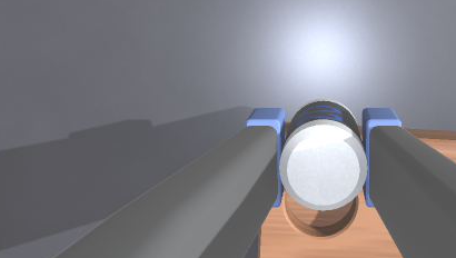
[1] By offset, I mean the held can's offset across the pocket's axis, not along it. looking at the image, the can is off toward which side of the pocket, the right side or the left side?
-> the right side

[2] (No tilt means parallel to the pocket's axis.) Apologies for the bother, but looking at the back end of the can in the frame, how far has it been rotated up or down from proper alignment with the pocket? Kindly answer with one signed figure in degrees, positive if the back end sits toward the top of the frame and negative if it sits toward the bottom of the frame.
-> -3°

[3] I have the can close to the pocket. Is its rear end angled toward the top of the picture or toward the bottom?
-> Bottom

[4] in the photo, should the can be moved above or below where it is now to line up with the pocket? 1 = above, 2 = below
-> 2

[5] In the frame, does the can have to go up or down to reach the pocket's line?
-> It has to go down in the frame.
